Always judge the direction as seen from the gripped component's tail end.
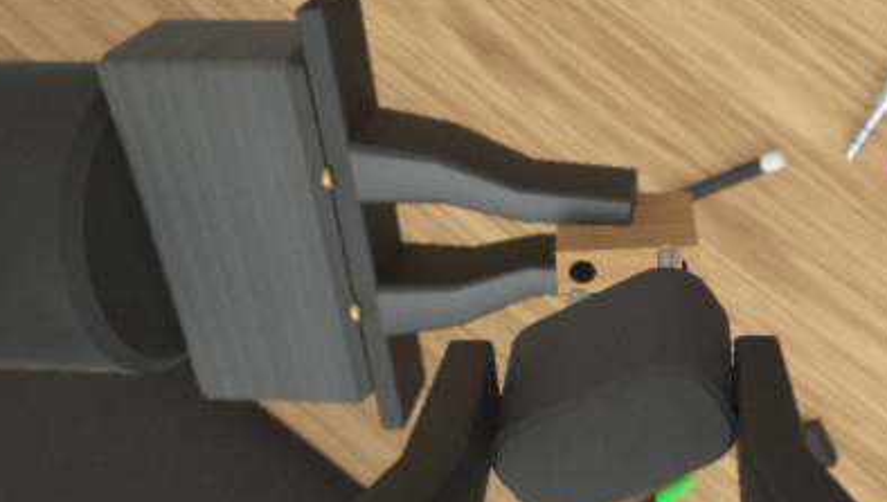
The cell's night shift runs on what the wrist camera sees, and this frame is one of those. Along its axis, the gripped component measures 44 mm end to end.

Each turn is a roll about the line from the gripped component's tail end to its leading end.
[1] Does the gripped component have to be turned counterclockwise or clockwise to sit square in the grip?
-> Clockwise

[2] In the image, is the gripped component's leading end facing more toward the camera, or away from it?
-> Away
